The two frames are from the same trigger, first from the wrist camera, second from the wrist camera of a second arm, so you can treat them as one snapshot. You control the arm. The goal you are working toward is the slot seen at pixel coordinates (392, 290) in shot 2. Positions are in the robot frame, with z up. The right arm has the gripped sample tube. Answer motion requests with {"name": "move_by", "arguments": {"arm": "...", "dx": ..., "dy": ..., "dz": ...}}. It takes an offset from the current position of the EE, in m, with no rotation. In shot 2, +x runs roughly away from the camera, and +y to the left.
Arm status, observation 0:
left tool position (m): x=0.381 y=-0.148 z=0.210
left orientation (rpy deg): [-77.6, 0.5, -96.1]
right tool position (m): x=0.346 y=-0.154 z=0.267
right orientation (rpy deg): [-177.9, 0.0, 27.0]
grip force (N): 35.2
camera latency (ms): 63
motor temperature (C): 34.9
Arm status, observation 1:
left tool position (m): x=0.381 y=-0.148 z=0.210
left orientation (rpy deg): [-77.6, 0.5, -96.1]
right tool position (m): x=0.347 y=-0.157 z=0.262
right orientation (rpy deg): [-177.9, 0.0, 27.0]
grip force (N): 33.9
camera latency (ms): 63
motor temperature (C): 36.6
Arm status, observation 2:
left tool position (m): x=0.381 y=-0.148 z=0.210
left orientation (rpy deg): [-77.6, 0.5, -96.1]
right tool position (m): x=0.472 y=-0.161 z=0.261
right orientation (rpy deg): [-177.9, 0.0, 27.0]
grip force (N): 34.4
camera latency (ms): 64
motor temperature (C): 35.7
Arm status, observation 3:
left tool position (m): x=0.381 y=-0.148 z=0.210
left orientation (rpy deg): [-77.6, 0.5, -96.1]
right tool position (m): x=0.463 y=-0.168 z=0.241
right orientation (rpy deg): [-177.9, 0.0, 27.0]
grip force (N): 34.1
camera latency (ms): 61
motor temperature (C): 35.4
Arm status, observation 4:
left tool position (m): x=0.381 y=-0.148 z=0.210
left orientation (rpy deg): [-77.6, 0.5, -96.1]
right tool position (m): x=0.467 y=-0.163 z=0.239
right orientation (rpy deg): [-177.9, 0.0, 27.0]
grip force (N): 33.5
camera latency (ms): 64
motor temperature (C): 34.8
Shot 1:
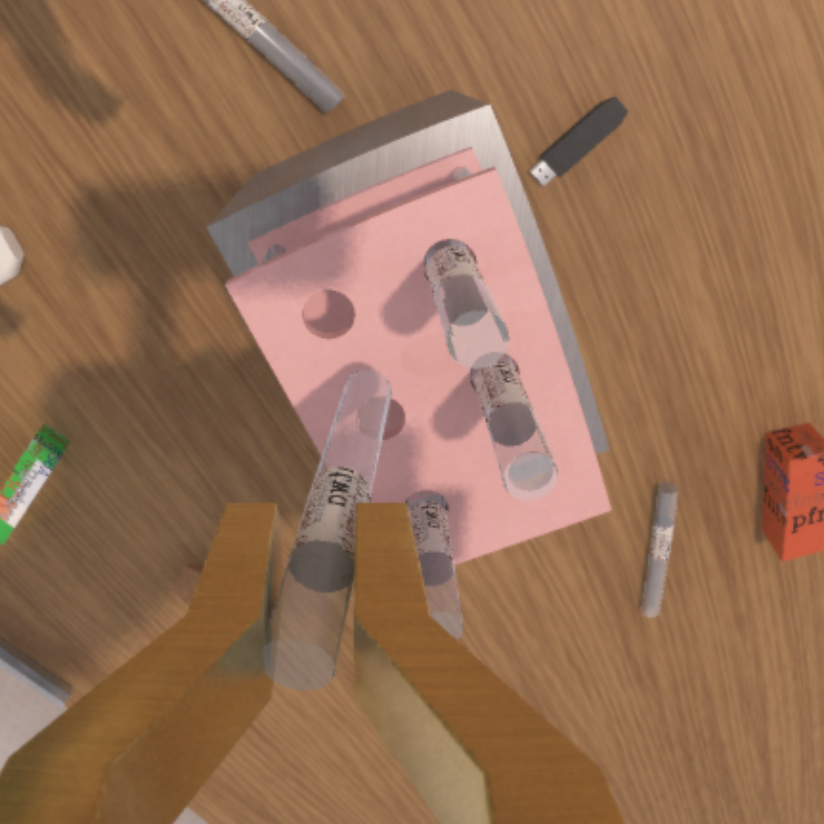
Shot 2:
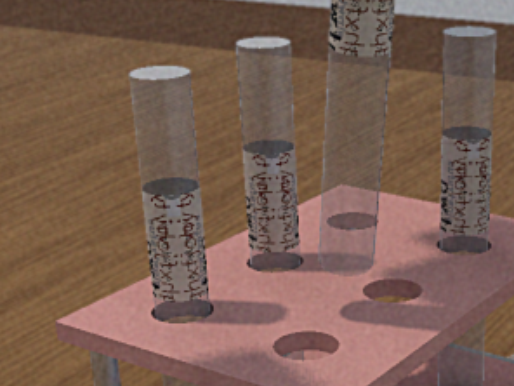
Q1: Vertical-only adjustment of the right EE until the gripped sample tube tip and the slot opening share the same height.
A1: {"name": "move_by", "arguments": {"arm": "right", "dx": 0.000, "dy": 0.000, "dz": -0.009}}

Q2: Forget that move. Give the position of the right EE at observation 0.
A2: x=0.346 y=-0.154 z=0.267

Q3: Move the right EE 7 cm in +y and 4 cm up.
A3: {"name": "move_by", "arguments": {"arm": "right", "dx": 0.000, "dy": 0.070, "dz": 0.040}}
